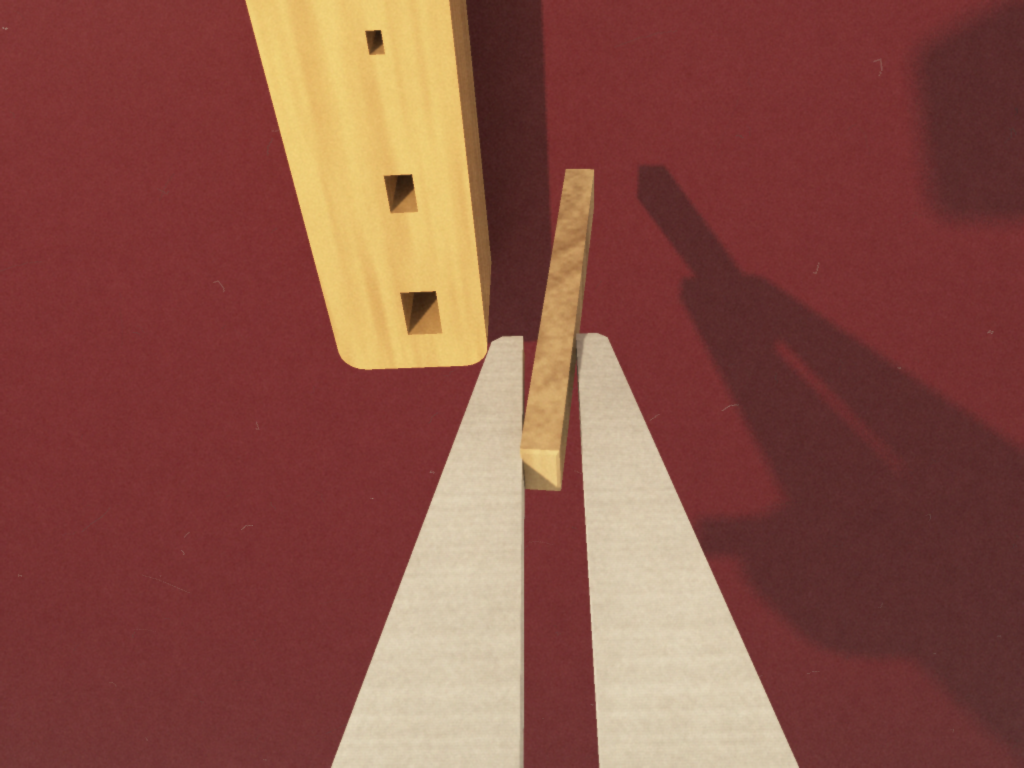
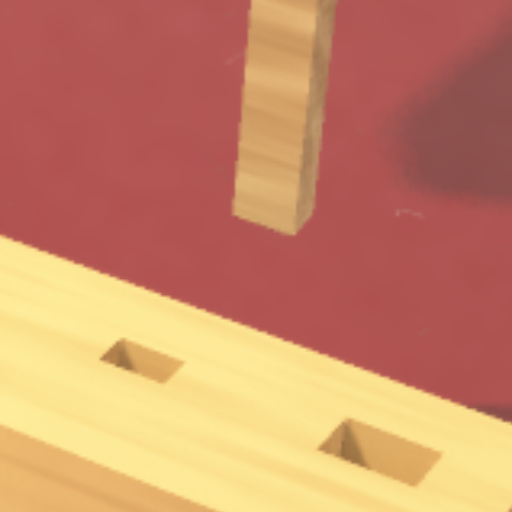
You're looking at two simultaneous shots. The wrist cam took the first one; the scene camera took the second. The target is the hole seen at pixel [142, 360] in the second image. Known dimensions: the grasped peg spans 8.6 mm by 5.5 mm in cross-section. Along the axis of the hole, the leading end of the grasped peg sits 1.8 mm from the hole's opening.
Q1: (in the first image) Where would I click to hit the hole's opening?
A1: [401, 194]
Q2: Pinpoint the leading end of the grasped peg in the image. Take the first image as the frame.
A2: [580, 187]
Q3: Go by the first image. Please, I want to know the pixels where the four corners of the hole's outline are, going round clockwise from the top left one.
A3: [383, 175], [412, 174], [418, 212], [390, 213]
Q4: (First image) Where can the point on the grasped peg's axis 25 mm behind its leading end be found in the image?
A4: [569, 262]
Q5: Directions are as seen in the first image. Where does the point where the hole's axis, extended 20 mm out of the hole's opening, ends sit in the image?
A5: [390, 252]
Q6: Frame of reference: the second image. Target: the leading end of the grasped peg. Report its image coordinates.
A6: [272, 217]
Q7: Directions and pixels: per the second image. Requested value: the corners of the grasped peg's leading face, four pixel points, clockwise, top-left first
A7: [253, 198], [307, 217], [291, 236], [237, 216]
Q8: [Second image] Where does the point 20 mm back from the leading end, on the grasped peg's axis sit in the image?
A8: [285, 88]
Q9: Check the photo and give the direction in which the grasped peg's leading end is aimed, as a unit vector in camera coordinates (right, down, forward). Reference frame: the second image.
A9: [0.04, 0.73, 0.68]
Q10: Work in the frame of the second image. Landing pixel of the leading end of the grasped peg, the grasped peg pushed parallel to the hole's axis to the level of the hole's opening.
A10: [270, 228]
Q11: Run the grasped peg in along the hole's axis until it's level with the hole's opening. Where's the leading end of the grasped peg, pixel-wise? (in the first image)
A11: [579, 182]
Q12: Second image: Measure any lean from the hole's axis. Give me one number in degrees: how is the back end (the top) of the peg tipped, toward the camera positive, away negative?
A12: +6°
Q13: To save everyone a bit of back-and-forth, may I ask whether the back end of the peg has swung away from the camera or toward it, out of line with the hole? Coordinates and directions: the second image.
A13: Toward
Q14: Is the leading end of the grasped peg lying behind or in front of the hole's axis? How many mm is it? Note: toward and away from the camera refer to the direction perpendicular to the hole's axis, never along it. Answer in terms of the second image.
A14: 33.5 mm behind
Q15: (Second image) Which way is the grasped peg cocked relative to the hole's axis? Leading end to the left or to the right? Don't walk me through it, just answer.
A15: Right
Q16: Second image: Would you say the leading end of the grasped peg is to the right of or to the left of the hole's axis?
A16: Right
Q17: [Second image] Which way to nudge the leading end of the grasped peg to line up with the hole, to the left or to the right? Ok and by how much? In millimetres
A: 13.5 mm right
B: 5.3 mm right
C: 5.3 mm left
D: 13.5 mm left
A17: D
